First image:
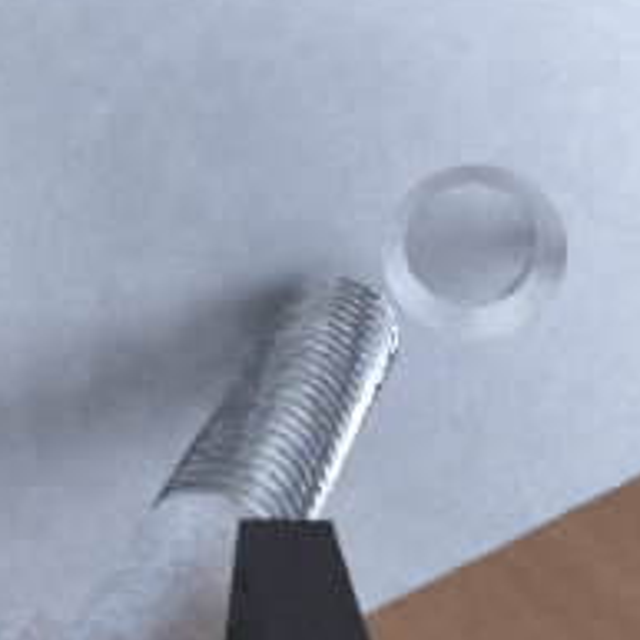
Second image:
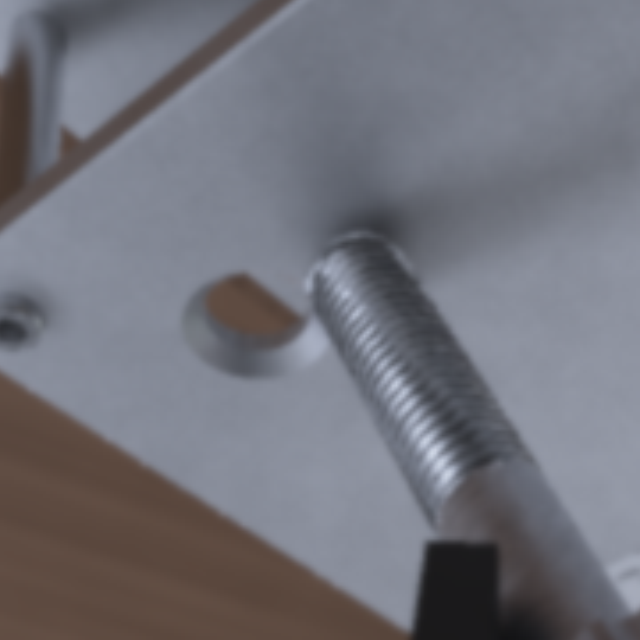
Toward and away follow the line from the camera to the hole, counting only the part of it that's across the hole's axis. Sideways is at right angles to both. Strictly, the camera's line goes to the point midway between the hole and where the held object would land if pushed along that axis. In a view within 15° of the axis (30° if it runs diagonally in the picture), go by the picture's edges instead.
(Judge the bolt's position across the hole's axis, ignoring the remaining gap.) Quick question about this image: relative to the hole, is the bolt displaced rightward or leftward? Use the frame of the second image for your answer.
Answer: It's displaced rightward.
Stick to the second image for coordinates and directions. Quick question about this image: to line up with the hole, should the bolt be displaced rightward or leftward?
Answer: It should be displaced leftward.
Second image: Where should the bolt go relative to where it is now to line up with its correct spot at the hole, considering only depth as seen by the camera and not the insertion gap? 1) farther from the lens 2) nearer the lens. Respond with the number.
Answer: 1
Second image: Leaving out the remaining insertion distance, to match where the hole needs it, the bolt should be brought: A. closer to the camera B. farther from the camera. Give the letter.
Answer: B
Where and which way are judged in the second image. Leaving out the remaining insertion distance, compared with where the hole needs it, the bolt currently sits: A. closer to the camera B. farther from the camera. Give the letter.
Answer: A
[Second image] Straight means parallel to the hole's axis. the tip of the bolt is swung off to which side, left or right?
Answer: left
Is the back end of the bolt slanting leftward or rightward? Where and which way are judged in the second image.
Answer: It slants rightward.
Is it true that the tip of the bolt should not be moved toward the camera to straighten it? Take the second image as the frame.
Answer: No
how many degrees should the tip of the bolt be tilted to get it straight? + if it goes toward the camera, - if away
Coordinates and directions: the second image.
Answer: +12°
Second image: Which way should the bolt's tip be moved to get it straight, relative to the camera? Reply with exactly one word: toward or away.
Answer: toward
